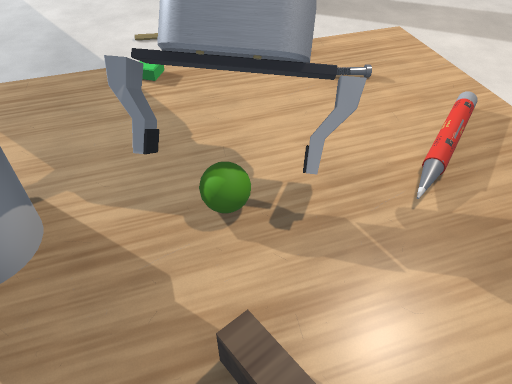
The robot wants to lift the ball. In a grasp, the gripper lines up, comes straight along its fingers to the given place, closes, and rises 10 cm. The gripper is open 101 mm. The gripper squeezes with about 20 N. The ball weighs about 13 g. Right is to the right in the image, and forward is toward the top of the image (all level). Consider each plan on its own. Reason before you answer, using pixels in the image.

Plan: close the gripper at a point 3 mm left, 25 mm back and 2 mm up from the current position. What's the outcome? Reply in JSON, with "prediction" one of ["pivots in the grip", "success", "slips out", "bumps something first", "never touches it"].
Open fingertips: (138, 176) and (301, 197)
Their height above the table: 34 mm
Way in: clear.
The fingers overlap it by 7 mm from their tips.
They meet a corner or a slope.
That's too steep for friction to hold.
Answer: {"prediction": "slips out"}

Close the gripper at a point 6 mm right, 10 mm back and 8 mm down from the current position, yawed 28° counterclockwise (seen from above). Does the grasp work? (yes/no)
Open fingertips: (157, 197) and (307, 165)
Their height above the table: 24 mm
Way in: clear.
The fingers overlap it by 14 mm from their tips.
Width at the pads: 33 mm
Once gripped, the pads press on it about 15° from head-on.
Weight: about 13 g
Center of mass: (225, 187)
The pads can hold that.
Answer: yes

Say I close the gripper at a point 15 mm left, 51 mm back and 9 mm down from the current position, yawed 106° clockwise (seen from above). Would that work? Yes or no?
Open fingertips: (141, 299) and (236, 177)
Their height above the table: 23 mm
Way in: a finger hits the ball at (240, 169).
Answer: No
